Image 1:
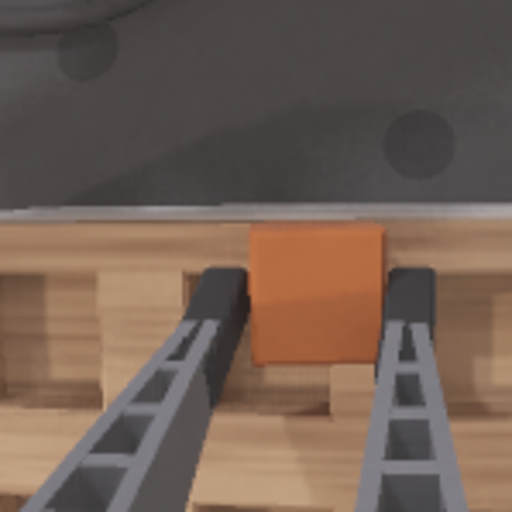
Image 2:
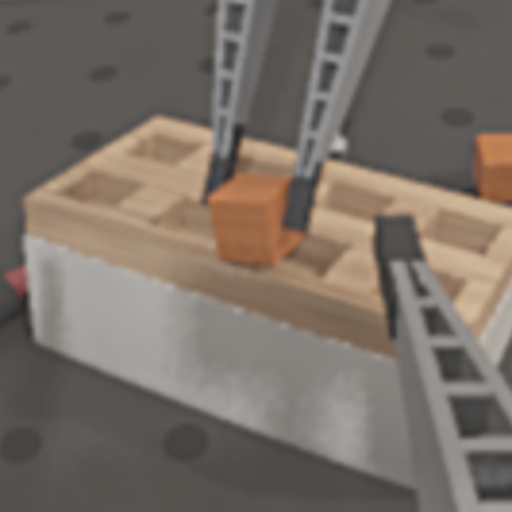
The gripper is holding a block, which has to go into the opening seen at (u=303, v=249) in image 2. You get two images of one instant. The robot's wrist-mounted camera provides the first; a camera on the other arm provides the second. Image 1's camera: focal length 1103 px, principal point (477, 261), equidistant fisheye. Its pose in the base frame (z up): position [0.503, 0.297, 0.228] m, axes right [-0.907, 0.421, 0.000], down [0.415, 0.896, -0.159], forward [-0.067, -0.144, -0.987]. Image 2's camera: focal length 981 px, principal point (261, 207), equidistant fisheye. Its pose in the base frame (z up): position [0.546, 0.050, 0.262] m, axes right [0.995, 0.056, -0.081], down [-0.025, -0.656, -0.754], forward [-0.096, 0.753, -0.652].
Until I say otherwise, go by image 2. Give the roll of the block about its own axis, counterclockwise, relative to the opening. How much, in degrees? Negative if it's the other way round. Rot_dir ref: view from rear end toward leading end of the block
0.0
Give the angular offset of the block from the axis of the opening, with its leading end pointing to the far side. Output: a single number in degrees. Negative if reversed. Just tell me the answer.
-4.8
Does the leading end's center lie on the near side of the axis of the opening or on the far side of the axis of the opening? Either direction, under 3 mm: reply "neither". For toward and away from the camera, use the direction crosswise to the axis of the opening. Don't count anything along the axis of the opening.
near side
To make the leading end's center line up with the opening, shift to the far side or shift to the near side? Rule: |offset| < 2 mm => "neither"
far side
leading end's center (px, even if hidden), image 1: (312, 282)
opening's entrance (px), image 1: (257, 346)
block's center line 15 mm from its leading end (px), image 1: (316, 293)
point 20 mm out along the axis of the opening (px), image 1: (230, 368)
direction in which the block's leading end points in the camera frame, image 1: [-0.19, -0.08, 0.98]
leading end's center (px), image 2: (261, 251)
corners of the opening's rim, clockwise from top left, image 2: (252, 255), (287, 224), (352, 243), (321, 276)
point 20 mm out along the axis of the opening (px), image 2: (307, 191)
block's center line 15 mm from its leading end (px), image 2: (254, 205)
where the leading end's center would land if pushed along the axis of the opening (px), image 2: (260, 256)
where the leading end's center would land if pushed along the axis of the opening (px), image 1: (313, 281)
